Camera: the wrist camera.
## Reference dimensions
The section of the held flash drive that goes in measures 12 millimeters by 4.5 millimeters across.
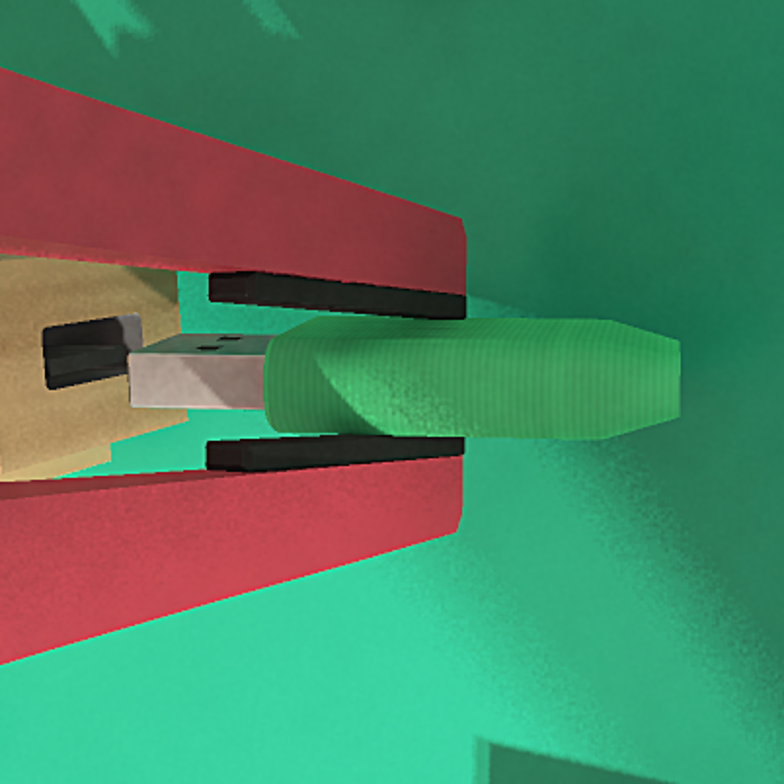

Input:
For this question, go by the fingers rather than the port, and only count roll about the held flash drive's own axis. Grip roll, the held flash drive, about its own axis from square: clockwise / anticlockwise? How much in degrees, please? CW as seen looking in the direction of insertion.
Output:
9.8° anticlockwise
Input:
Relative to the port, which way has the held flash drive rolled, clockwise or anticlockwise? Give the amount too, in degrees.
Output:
1.2° anticlockwise
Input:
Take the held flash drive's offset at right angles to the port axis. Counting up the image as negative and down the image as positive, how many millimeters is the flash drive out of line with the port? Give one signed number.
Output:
+2 mm
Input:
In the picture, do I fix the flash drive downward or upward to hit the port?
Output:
Fix it upward in the picture.
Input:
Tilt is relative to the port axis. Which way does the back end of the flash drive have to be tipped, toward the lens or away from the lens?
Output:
Toward the lens
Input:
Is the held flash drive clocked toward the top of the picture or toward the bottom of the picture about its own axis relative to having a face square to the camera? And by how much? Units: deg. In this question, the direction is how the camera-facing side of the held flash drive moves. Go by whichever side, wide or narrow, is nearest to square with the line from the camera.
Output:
9.7° down
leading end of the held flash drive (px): (154, 368)
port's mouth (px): (95, 350)
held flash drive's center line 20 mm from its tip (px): (388, 372)
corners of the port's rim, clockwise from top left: (40, 327), (140, 312), (145, 370), (46, 391)
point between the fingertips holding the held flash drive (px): (448, 375)
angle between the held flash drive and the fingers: 113.2°
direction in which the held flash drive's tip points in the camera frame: [-1.00, -0.02, 0.09]
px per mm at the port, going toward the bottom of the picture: 11.6
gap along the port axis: 6 mm
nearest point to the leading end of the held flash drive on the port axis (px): (155, 350)
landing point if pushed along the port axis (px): (94, 367)
